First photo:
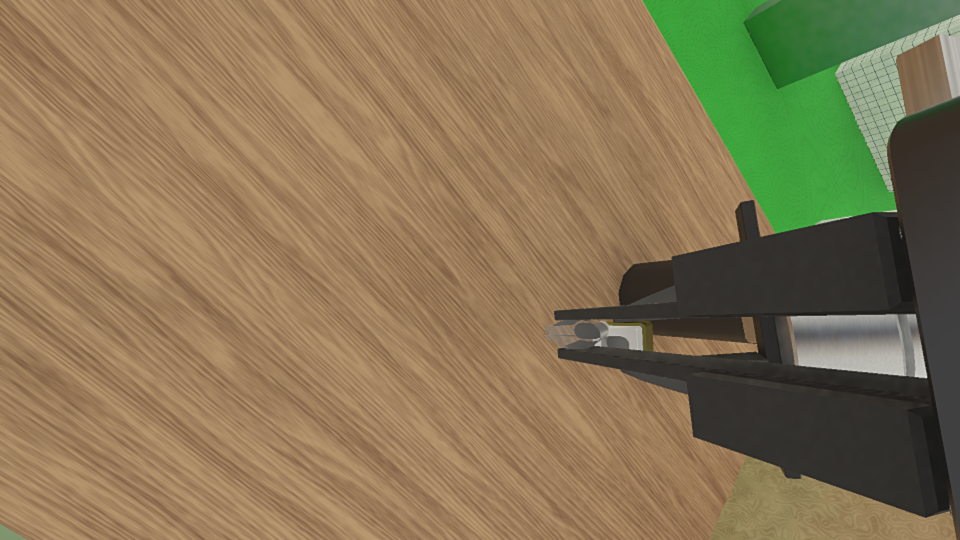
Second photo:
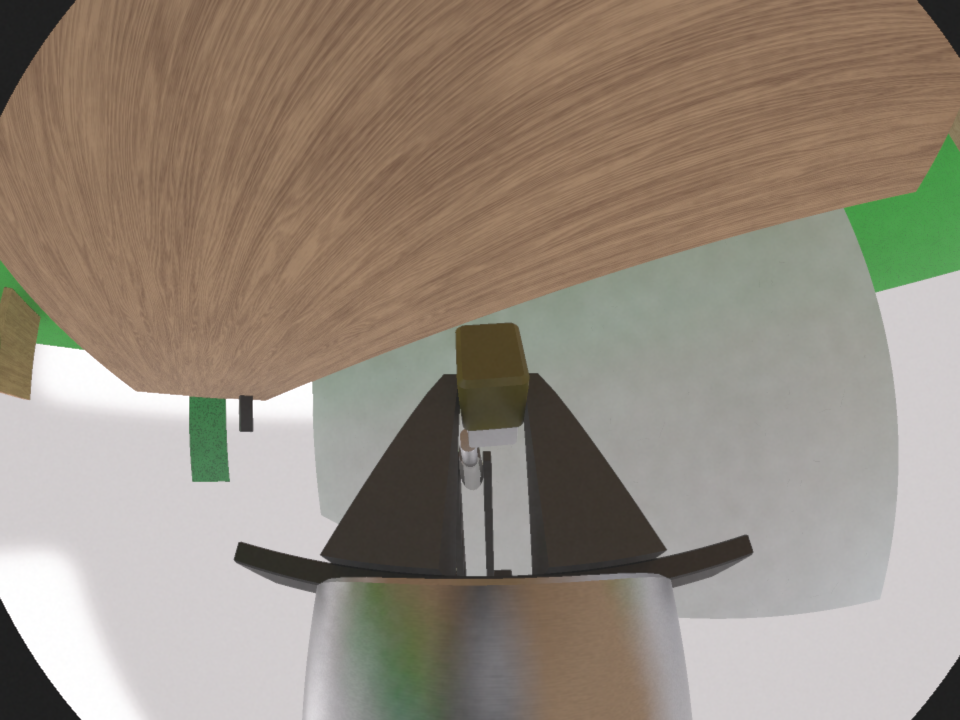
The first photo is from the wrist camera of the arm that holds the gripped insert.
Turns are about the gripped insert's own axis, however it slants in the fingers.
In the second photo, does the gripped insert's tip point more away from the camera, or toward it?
Toward
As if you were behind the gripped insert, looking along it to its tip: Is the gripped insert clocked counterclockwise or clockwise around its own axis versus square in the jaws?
Clockwise
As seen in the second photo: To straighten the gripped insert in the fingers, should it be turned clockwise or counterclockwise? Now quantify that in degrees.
Clockwise, 4 degrees
